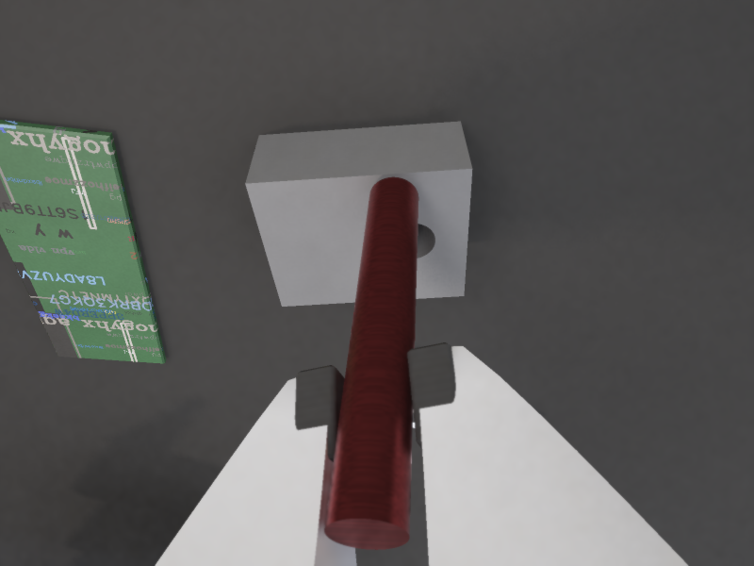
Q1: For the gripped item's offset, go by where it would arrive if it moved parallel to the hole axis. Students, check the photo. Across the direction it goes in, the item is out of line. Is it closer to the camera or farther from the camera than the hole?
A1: Closer
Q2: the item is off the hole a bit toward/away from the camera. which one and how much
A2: toward, 14.7 mm
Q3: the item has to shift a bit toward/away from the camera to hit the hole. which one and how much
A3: away, 14.7 mm
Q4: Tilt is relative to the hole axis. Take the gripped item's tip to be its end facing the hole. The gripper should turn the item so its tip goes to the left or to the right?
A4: So the tip goes to the left.
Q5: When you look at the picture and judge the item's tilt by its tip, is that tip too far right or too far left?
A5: The tip is too far right.
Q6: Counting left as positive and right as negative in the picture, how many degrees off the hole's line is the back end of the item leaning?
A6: 5°
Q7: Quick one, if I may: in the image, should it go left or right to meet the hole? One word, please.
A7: right
